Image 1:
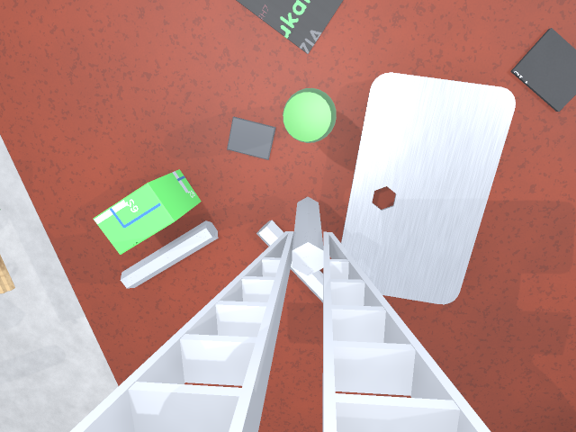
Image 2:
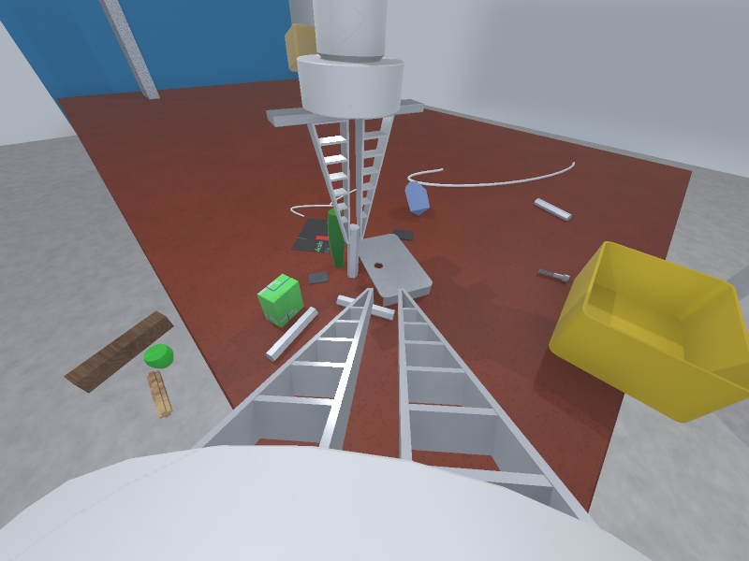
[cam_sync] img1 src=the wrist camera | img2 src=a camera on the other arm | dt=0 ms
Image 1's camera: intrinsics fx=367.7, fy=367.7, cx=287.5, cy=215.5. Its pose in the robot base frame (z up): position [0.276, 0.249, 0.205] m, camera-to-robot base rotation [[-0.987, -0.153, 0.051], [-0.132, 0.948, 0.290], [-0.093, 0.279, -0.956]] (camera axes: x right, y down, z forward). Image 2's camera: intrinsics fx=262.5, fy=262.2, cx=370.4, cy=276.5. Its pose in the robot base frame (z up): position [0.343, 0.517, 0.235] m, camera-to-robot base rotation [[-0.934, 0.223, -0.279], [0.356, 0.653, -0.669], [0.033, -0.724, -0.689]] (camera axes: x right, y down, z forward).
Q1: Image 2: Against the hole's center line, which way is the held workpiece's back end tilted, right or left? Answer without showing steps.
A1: right
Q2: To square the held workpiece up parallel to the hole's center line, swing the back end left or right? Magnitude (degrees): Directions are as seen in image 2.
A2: left, 2°
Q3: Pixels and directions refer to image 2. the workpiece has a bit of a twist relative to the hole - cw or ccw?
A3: ccw
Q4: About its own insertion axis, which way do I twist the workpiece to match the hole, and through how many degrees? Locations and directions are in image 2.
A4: Clockwise, through 8 degrees.
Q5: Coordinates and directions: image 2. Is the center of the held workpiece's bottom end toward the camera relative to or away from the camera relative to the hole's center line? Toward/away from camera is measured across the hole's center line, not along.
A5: toward
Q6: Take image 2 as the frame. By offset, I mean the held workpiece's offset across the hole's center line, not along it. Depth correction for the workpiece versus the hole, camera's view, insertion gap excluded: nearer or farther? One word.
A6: farther
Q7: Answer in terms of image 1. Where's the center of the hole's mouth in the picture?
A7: (384, 198)
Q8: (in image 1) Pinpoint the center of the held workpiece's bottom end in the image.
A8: (307, 208)
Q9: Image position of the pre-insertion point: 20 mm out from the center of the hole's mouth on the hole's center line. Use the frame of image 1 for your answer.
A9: (390, 208)
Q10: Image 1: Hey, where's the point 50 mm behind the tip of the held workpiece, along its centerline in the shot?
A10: (307, 242)
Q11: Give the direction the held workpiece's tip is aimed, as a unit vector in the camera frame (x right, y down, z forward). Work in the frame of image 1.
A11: [0.05, -0.29, 0.96]
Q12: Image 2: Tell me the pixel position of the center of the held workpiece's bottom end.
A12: (352, 274)
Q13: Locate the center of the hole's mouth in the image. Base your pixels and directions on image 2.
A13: (378, 265)
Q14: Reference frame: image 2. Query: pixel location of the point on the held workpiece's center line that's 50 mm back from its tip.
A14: (353, 239)
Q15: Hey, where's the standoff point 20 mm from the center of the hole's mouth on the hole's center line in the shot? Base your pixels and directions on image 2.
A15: (379, 252)
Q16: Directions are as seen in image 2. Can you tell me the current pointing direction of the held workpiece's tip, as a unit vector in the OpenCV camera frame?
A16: [-0.07, 0.73, 0.68]
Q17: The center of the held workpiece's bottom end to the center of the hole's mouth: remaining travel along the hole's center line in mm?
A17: 4.3 mm
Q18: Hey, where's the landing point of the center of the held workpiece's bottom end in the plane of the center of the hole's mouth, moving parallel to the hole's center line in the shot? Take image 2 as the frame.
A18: (352, 277)
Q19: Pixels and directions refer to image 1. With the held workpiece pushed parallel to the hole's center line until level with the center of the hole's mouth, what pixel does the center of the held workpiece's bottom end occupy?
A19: (308, 206)
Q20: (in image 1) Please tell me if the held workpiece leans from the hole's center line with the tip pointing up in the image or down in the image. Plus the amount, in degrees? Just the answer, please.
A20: 0°
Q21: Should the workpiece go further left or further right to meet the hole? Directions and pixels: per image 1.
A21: right
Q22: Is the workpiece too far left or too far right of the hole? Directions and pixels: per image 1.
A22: left
